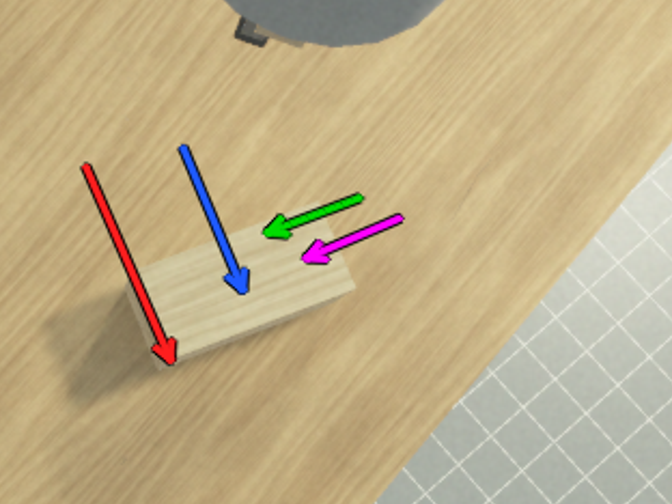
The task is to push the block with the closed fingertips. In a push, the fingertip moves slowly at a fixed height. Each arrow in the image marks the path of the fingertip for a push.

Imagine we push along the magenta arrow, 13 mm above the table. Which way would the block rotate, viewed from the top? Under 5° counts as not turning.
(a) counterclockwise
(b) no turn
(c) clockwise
b
